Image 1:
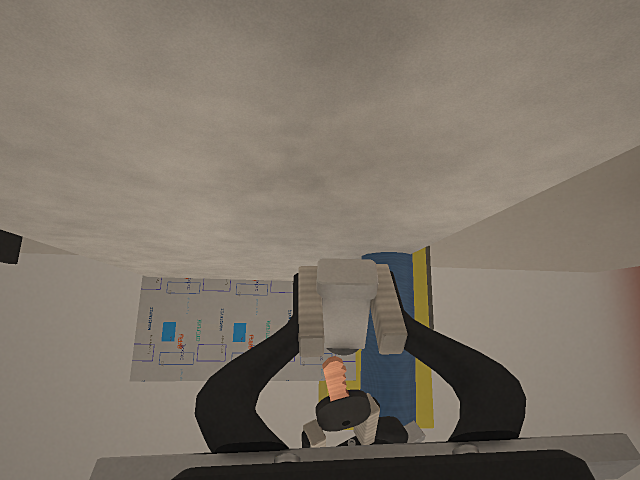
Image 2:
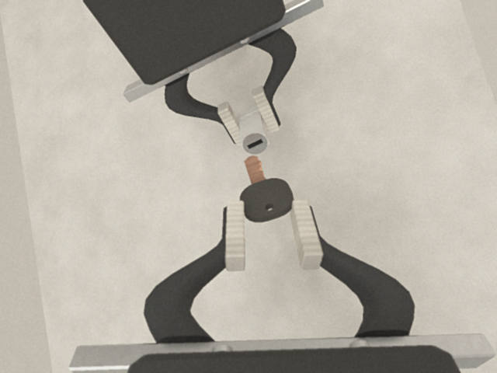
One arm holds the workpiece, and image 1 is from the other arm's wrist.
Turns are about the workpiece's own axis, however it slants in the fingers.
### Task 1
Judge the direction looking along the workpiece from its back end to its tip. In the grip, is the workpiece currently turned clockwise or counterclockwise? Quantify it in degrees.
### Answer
16.1° counterclockwise
